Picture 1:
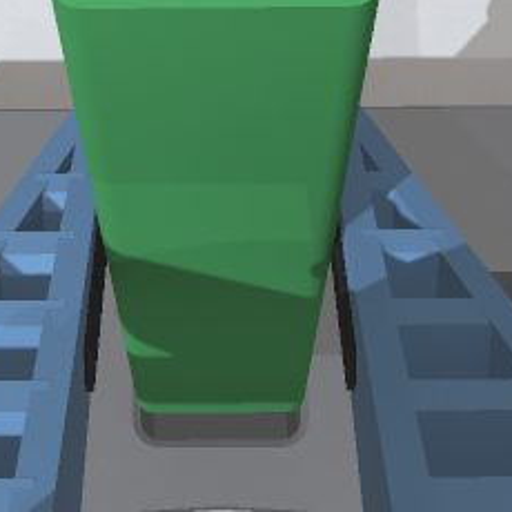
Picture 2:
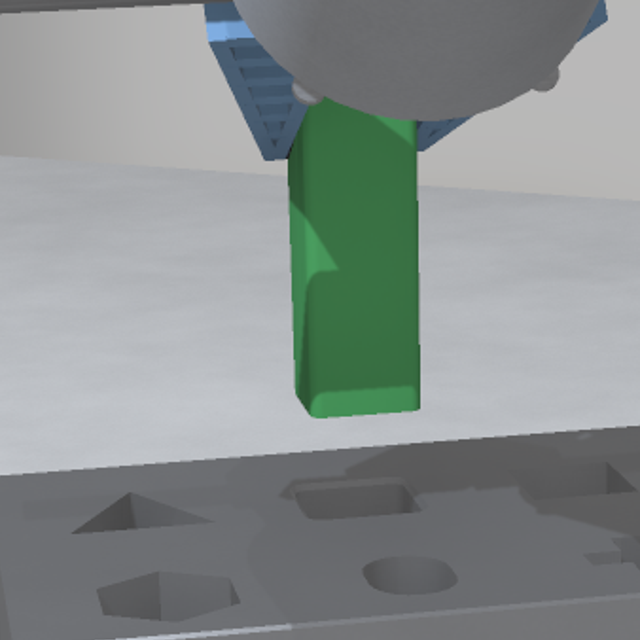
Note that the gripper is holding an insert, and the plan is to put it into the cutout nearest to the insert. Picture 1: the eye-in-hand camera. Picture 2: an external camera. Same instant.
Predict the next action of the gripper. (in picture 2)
Shift the insert 1.1 mm farther from the camera. Then slide it straight in.
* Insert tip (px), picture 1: (219, 321)
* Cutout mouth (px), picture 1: (219, 350)
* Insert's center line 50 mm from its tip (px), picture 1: (217, 172)
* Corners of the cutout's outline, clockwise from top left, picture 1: (142, 268), (294, 267), (302, 438), (139, 438)
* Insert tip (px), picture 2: (356, 400)
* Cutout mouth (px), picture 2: (357, 497)
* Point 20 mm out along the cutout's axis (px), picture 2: (355, 389)
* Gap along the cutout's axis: 18.2 mm
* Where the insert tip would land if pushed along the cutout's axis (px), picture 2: (359, 499)
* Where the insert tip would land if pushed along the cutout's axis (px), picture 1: (219, 359)
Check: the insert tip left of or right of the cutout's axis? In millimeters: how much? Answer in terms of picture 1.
0.0 mm
